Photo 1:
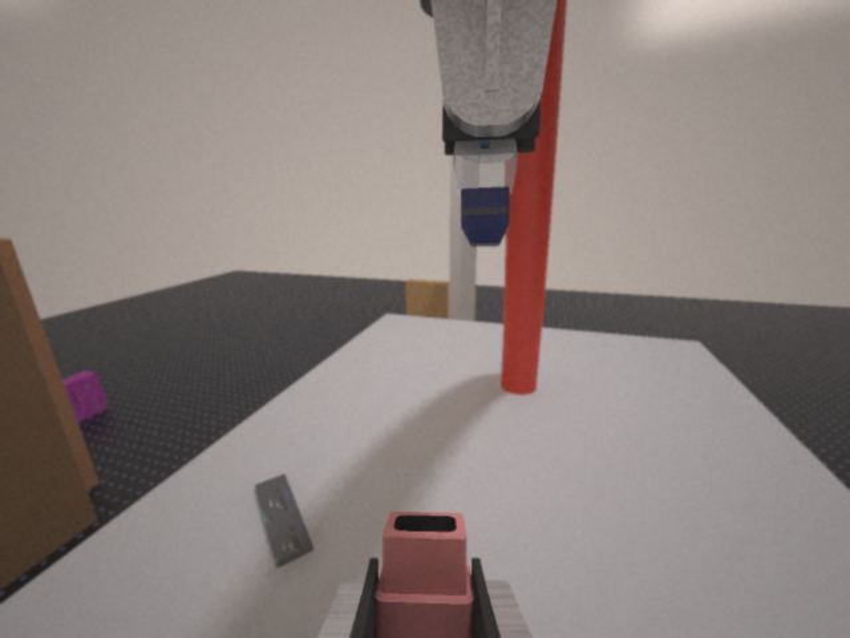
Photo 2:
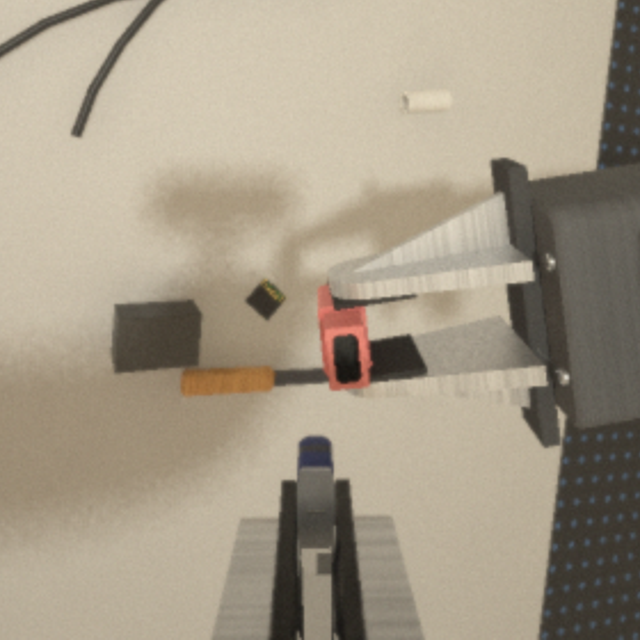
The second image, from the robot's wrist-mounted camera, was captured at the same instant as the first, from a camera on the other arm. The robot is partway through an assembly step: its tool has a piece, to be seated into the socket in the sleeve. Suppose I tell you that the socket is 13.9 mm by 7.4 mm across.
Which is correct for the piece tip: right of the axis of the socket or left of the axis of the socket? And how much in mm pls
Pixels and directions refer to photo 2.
8.4 mm left

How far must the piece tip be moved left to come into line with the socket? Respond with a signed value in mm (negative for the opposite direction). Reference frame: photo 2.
-8.4

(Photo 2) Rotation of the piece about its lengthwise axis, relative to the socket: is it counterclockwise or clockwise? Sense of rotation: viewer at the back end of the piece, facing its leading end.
Clockwise

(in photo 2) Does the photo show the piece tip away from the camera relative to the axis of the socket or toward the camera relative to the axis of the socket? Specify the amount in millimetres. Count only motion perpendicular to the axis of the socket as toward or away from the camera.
14.5 mm toward

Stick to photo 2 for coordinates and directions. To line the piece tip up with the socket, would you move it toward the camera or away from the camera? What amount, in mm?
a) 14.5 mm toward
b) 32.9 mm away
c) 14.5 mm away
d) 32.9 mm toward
c
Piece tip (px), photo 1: (485, 245)
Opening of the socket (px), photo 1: (425, 523)
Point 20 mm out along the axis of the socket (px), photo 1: (425, 432)
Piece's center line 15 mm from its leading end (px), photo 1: (484, 186)
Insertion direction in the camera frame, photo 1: [0.00, 1.00, -0.05]
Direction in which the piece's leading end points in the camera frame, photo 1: [0.00, 1.00, -0.05]
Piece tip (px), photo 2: (315, 455)
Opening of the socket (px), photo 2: (347, 358)
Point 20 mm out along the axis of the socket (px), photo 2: (351, 396)
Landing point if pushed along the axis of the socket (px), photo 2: (313, 310)
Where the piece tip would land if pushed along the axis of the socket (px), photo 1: (486, 508)
